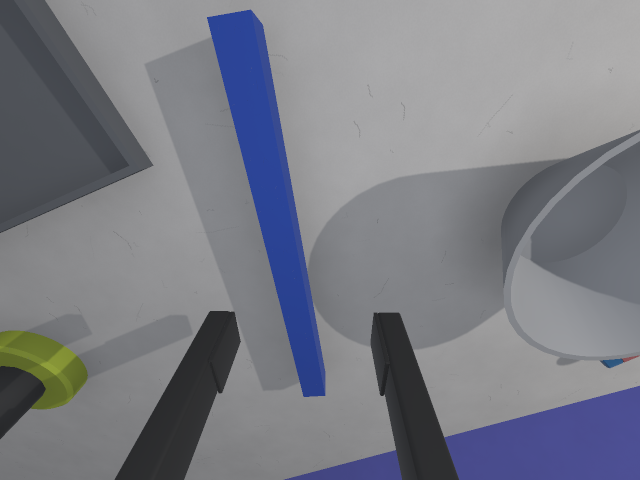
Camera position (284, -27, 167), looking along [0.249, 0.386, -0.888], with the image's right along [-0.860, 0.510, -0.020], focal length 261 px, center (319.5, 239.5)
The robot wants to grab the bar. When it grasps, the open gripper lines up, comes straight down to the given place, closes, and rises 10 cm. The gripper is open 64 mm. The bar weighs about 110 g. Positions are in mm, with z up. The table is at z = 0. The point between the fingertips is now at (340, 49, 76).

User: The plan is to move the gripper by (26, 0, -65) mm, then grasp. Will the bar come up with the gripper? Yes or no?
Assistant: Yes
